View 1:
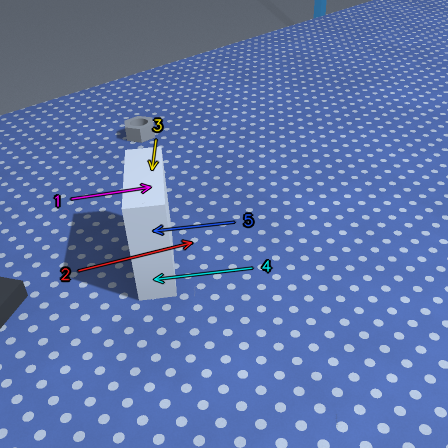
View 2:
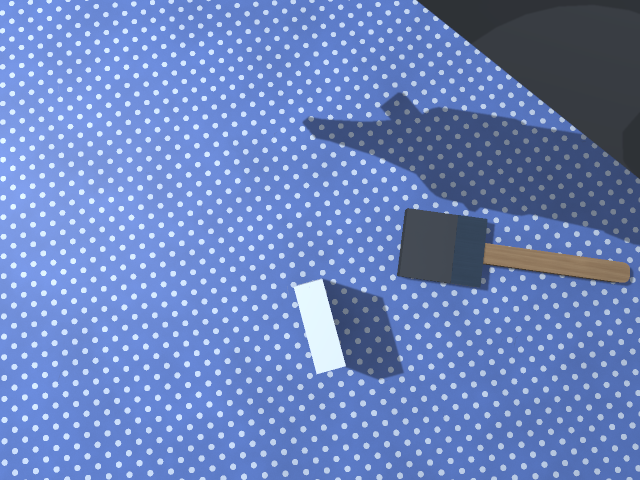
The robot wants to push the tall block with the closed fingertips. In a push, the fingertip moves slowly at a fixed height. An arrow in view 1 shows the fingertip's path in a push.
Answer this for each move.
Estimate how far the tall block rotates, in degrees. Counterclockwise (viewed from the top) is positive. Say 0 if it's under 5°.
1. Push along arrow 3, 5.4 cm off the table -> 0
